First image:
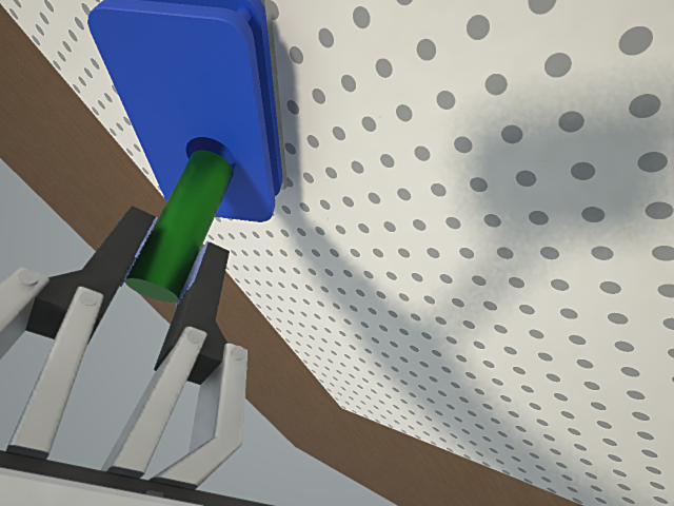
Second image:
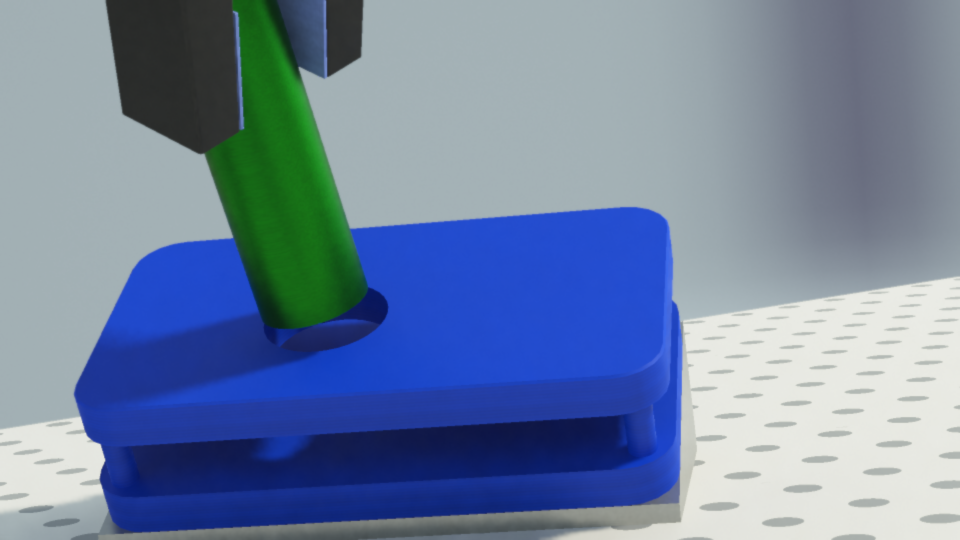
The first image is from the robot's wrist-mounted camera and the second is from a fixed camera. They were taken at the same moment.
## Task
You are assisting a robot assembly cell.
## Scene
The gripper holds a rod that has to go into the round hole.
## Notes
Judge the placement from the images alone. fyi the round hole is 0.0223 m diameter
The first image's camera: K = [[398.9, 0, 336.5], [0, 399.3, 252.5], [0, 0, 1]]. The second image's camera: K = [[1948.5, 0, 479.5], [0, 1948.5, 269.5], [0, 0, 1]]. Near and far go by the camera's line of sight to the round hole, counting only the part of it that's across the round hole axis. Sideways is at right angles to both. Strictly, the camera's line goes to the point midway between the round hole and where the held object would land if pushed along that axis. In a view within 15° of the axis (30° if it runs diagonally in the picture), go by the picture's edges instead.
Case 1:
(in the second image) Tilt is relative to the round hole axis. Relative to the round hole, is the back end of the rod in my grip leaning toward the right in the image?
No

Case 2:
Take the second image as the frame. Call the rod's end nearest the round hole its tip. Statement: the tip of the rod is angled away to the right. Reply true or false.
true

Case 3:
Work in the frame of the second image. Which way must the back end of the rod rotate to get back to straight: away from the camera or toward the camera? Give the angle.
Toward the camera, 6°

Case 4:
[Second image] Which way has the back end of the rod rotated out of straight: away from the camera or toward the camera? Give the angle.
Away from the camera, 6°

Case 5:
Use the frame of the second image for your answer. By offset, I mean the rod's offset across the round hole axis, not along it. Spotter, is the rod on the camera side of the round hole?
Yes

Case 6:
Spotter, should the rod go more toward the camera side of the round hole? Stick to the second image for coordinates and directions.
No
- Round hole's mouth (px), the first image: (210, 157)
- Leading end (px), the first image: (212, 166)
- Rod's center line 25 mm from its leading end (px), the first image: (190, 211)
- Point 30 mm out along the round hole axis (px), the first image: (187, 206)
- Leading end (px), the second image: (314, 301)
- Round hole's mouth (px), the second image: (326, 316)
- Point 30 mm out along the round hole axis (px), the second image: (293, 166)
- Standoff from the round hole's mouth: 4.6 mm
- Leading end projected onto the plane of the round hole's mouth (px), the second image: (319, 323)
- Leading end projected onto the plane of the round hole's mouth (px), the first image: (215, 159)
